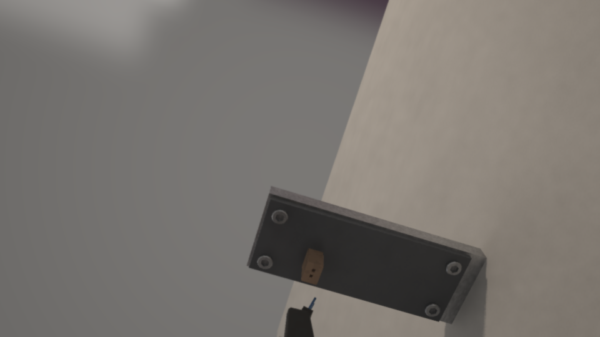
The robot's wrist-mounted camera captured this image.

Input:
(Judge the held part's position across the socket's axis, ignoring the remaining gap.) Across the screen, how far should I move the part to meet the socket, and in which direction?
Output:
1 mm to the left
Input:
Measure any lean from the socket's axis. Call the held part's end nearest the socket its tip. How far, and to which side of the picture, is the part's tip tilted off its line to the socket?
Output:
19.9° to the right
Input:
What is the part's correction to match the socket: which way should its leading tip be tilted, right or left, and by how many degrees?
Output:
Left, 19.9 degrees
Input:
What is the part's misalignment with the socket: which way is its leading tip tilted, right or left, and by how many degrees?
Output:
Right, 19.9 degrees
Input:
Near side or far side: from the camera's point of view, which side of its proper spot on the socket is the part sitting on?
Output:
Far side
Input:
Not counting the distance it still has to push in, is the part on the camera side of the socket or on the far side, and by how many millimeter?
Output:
On the far side, 4 mm.
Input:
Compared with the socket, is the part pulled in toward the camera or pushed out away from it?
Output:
Pushed out
